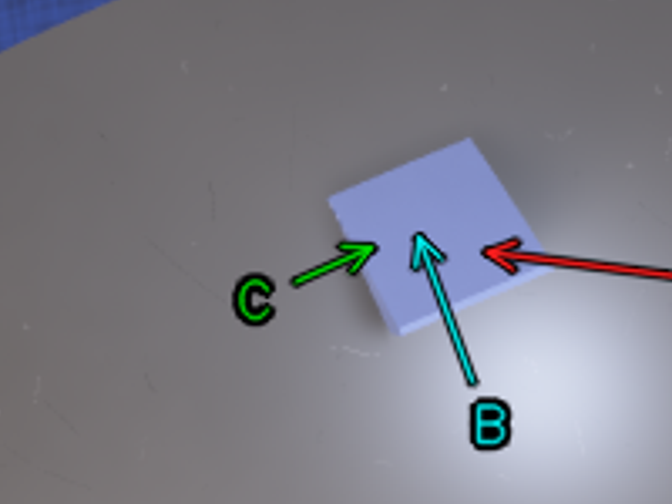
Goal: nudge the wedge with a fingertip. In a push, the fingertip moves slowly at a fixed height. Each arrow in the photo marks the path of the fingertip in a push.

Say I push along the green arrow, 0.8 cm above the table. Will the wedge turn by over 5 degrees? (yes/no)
yes
